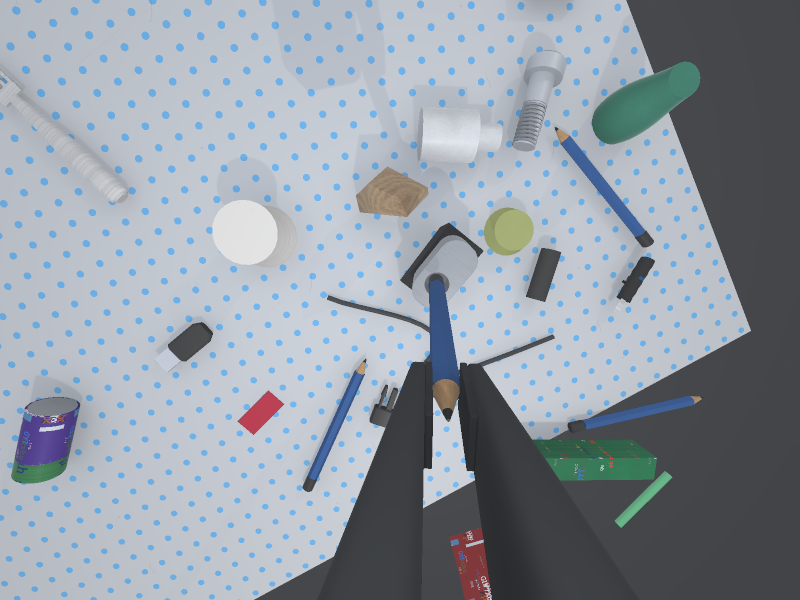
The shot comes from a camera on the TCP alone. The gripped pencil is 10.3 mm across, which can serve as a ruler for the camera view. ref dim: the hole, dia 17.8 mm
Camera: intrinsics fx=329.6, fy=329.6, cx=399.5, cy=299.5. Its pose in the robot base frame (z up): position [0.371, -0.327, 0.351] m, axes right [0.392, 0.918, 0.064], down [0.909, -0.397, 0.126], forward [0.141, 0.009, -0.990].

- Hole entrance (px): (436, 284)
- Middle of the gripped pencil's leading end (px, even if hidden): (436, 280)
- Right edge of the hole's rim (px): (449, 284)
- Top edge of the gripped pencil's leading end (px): (436, 274)
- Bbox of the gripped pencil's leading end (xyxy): [429, 274, 442, 286]
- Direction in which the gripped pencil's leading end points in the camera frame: [0.08, -0.33, 0.94]
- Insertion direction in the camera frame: [0.07, -0.30, 0.95]
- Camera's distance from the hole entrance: 23.9 cm
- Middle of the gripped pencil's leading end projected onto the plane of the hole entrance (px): (435, 276)
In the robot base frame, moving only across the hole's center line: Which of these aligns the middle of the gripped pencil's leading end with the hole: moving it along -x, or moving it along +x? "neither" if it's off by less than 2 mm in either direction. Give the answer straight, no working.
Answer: +x
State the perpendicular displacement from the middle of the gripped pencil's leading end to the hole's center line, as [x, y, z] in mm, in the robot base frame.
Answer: [5.8, -1.1, -0.9]
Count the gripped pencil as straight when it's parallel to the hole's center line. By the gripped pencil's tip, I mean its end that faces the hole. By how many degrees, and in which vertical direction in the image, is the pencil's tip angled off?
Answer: 2° up
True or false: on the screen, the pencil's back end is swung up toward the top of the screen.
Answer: False
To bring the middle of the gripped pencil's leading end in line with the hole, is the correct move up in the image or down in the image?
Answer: Down
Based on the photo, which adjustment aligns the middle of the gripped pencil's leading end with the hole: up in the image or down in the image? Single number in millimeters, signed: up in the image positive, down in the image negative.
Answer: -5.8
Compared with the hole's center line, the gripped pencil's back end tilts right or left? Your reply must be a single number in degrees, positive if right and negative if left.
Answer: 0
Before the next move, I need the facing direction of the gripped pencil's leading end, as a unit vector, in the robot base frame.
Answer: [-0.14, 0.21, -0.97]
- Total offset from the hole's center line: 6.0 mm
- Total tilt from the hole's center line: 2°
